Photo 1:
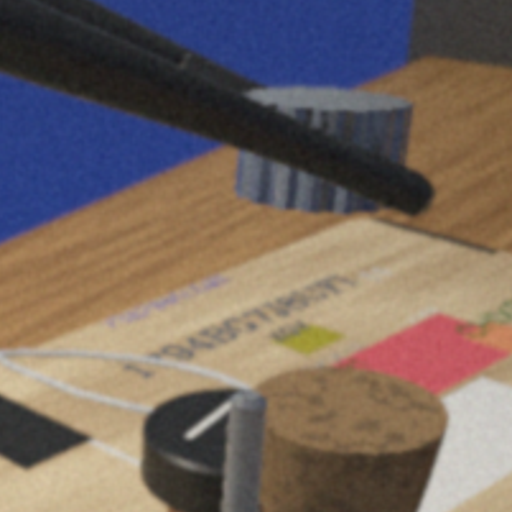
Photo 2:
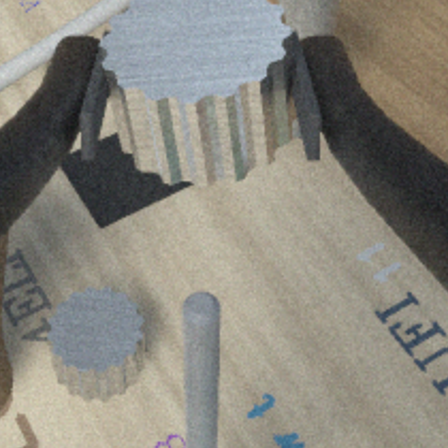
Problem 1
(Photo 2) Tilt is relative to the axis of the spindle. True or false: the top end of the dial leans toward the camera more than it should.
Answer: False

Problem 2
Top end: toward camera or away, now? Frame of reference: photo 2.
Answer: away

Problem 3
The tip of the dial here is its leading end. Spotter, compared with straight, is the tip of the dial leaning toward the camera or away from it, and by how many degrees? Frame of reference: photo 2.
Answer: Toward the camera, 4°

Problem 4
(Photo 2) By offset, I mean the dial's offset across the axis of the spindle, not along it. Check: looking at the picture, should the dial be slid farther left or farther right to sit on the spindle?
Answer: Farther left

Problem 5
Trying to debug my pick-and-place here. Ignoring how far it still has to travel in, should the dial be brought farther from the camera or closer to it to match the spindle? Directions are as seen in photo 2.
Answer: Closer

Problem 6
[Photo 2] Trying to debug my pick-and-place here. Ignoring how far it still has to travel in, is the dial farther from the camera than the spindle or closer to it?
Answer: Farther

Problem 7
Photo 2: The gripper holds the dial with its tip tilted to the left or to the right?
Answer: The tip is tilted to the right.
